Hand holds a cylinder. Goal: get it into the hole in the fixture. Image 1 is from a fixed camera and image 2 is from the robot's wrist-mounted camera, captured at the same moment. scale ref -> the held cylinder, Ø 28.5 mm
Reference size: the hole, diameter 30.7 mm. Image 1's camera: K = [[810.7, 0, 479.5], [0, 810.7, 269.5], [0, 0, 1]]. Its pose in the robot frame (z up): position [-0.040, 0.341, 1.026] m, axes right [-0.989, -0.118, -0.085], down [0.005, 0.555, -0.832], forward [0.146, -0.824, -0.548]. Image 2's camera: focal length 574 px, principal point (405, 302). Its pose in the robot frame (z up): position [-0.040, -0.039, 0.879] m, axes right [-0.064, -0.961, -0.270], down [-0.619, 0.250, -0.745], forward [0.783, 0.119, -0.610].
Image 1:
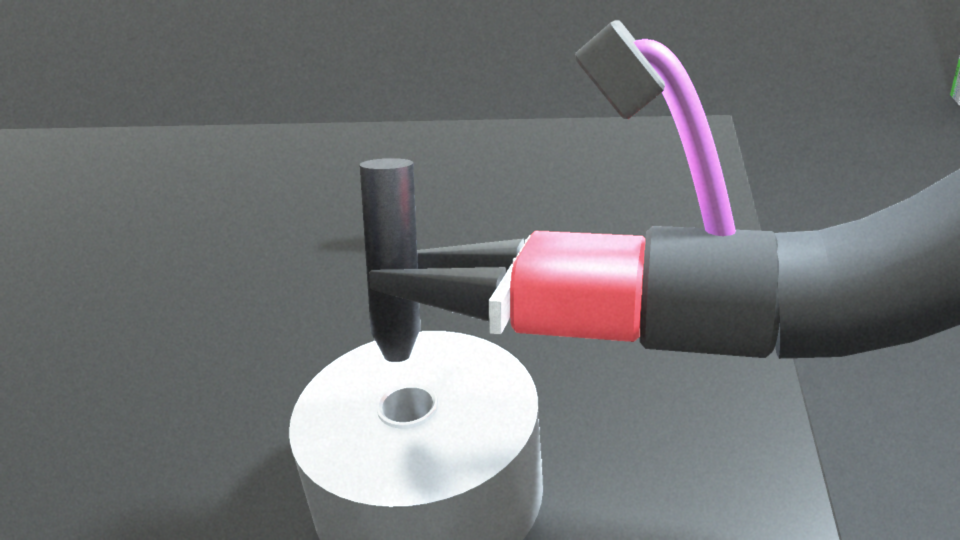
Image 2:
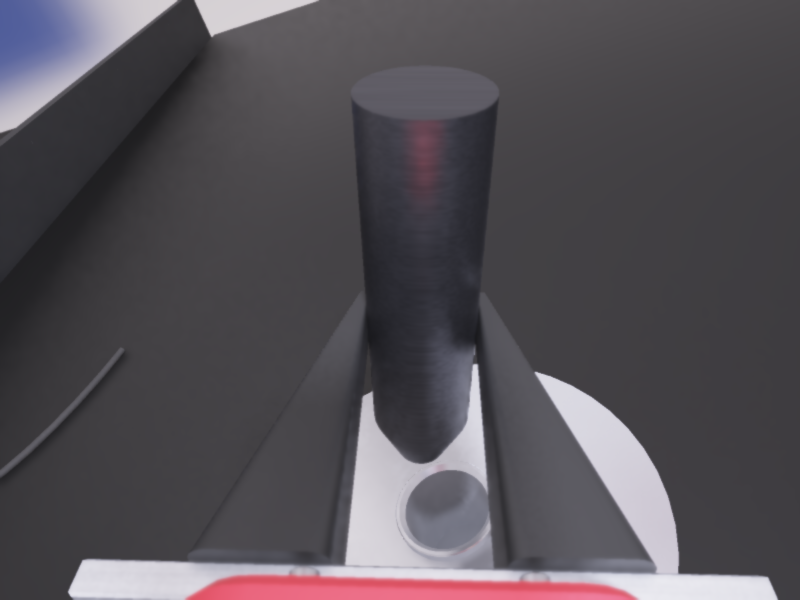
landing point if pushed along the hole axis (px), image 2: (445, 501)
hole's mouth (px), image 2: (445, 504)
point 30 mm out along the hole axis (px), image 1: (400, 363)
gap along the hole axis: 35.0 mm

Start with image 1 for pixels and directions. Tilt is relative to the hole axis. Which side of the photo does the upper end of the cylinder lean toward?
The right.

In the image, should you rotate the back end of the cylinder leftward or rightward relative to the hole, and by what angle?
Leftward, 6.5°
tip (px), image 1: (397, 357)
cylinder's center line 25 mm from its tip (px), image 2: (421, 392)
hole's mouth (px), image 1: (407, 402)
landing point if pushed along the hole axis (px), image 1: (405, 402)
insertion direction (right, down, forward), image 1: [0.09, 0.83, 0.55]
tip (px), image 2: (420, 443)
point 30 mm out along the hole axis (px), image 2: (424, 455)

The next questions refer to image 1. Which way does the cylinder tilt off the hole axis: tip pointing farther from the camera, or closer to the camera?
closer

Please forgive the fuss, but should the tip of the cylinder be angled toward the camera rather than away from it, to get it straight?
No

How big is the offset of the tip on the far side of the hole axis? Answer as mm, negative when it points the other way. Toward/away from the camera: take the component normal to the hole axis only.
0.5

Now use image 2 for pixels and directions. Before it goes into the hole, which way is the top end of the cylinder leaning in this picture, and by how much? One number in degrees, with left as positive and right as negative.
-14.0°

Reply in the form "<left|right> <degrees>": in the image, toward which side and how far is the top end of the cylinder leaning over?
right 14.0

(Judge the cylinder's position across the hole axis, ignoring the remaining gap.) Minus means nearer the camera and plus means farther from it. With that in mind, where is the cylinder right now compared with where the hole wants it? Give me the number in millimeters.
+1.0 mm

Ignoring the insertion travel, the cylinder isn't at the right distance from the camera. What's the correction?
Bring it closer to the camera.
